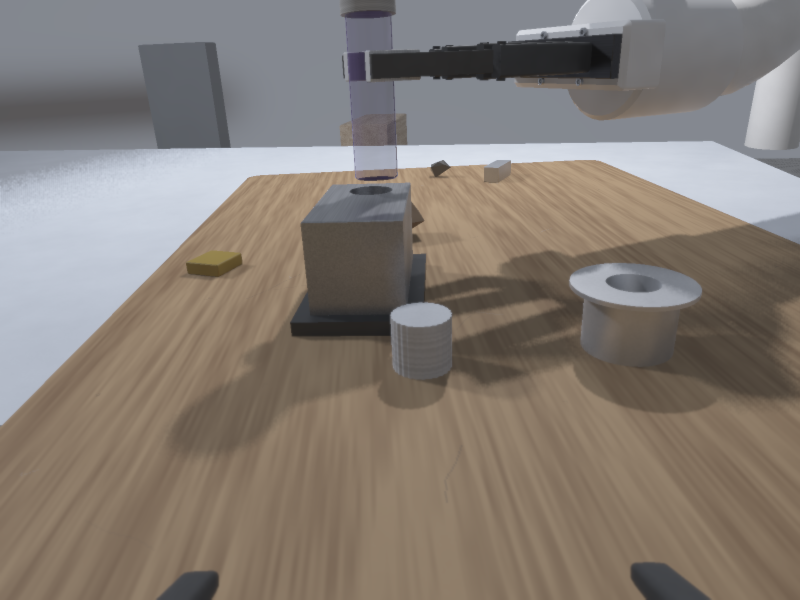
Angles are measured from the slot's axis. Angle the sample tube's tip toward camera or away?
away
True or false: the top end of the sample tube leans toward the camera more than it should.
False
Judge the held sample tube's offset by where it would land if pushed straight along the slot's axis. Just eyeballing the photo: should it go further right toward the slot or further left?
It should go further left.
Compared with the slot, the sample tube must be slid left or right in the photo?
Left
